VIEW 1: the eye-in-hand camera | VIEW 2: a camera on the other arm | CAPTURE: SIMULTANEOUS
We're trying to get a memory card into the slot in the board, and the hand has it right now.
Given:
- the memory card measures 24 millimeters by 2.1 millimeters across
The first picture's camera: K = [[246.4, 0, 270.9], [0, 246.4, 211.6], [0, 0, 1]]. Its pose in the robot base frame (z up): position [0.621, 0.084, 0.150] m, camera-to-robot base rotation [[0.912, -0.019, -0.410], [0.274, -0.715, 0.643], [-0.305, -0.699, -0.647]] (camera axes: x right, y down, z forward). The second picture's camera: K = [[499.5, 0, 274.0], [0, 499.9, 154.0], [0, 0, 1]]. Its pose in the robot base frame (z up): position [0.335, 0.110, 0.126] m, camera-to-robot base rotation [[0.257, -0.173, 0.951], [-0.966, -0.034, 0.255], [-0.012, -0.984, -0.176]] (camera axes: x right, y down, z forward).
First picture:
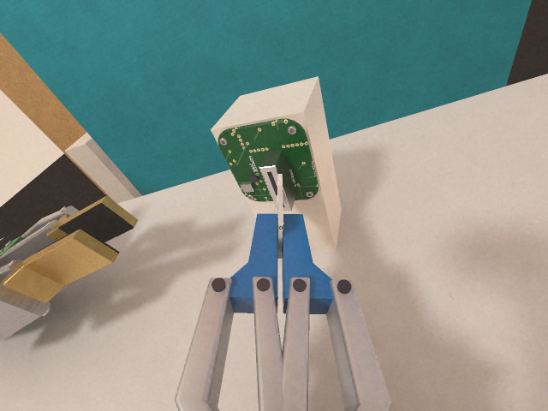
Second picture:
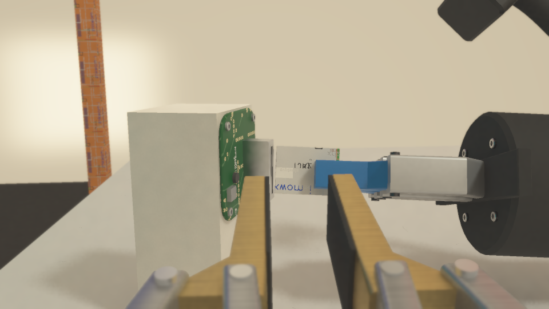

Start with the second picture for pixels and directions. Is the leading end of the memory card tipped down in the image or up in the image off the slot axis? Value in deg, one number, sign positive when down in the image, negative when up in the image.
0
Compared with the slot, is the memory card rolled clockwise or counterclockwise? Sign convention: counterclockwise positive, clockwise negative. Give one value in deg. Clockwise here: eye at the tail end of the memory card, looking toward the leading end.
-19
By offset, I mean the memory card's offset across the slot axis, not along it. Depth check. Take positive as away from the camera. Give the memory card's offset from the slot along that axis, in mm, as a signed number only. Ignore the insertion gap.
+2
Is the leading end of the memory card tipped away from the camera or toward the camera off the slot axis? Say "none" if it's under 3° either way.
Toward
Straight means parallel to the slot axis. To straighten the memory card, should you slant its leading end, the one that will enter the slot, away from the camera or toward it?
away
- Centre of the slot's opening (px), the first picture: (276, 190)
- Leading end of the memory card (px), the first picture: (279, 192)
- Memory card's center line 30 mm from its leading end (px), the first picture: (279, 239)
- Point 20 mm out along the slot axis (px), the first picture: (265, 219)
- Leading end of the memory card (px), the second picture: (275, 169)
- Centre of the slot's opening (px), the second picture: (272, 170)
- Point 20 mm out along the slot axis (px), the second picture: (311, 171)
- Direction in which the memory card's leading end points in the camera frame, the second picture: [-1.00, -0.04, -0.01]
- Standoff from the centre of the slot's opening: 1 mm
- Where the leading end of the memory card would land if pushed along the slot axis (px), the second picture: (273, 169)
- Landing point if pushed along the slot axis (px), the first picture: (279, 190)
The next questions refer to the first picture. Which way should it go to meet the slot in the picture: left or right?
Left
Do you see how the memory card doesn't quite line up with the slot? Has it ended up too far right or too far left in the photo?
It's ended up too far right.
